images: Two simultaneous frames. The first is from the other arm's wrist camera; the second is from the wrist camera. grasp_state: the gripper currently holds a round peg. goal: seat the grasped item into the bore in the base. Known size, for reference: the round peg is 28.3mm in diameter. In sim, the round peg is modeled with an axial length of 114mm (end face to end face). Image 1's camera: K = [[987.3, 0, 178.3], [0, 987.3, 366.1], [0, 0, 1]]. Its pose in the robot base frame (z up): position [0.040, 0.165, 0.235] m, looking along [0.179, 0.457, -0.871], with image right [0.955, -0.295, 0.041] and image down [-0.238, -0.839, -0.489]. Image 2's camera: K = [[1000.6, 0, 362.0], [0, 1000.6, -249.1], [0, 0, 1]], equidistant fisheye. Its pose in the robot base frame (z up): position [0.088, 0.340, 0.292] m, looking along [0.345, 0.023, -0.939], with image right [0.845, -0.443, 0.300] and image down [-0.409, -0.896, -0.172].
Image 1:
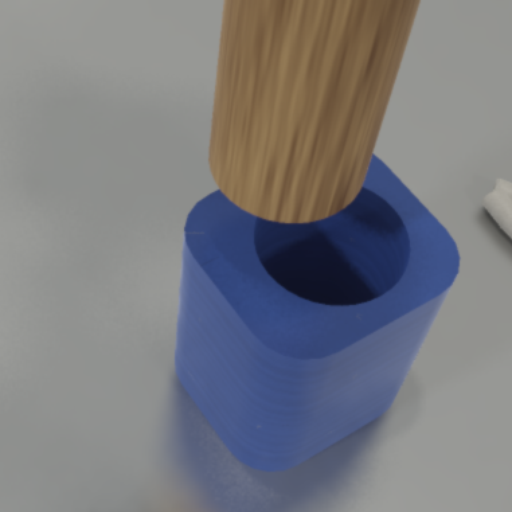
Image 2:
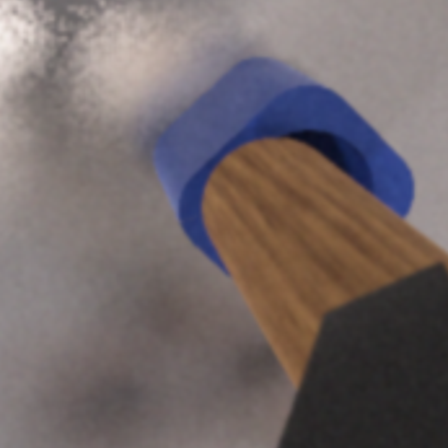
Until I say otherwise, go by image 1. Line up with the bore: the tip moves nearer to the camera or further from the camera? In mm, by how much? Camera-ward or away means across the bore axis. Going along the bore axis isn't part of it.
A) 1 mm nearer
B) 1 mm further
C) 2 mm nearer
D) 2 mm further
C

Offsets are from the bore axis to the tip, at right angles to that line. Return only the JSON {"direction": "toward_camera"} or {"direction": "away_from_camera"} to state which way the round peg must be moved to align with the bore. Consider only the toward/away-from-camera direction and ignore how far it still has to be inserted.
{"direction": "toward_camera"}

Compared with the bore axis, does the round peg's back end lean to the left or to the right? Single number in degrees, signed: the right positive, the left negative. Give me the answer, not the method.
0
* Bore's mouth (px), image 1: (331, 239)
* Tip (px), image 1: (287, 160)
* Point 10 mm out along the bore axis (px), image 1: (341, 206)
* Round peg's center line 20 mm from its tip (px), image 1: (304, 76)
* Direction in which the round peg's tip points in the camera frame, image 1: [-0.04, 0.49, 0.87]
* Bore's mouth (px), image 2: (307, 196)
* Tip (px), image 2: (273, 205)
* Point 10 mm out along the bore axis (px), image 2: (319, 207)
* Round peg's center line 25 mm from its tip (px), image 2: (304, 242)
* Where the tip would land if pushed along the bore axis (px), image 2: (256, 185)
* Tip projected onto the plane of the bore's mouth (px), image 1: (275, 217)

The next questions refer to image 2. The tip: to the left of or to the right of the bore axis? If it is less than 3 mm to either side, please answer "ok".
Left

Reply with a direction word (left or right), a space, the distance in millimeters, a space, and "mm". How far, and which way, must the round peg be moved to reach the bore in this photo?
right 11 mm
